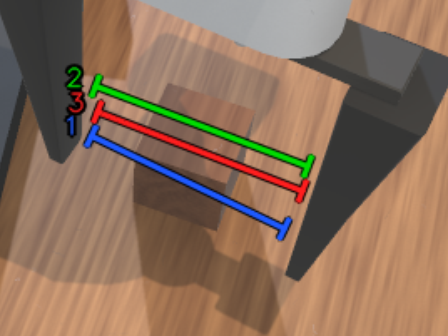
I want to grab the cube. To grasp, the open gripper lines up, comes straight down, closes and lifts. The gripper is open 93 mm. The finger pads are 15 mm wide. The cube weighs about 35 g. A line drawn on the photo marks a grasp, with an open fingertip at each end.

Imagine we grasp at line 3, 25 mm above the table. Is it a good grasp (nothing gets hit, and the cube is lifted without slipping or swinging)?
Yes
